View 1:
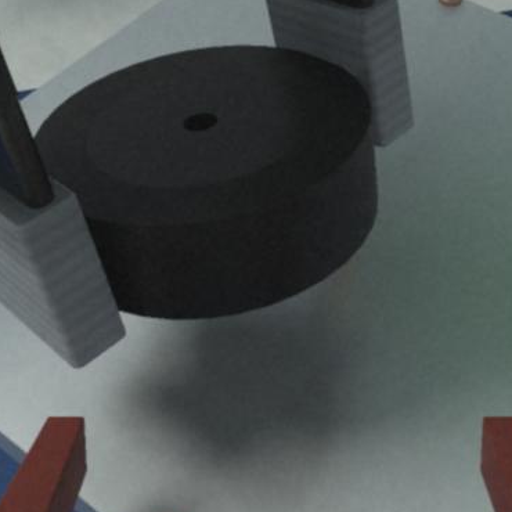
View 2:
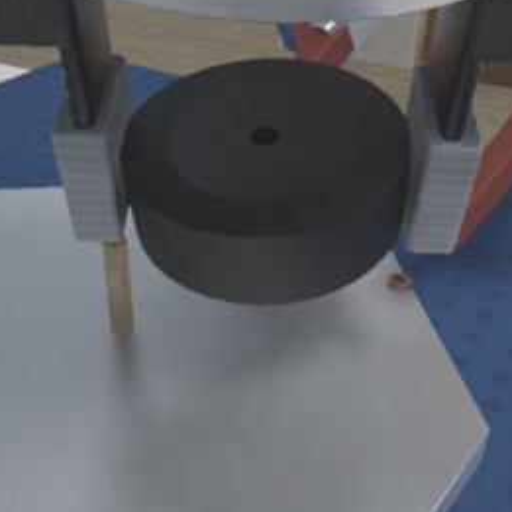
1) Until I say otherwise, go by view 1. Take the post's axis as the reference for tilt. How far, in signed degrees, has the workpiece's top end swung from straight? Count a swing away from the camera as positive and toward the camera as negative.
+13°

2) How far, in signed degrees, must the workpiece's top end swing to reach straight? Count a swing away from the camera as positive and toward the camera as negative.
-13°

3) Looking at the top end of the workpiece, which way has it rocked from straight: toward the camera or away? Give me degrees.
Away from the camera, 13°

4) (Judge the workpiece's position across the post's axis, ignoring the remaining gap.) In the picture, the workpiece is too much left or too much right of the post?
Too much left

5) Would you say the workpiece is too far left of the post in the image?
Yes

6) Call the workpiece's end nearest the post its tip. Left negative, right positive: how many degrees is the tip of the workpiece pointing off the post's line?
7°

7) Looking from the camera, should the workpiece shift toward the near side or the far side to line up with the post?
Far side

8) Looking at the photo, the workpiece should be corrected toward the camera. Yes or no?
No

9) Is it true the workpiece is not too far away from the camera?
Yes
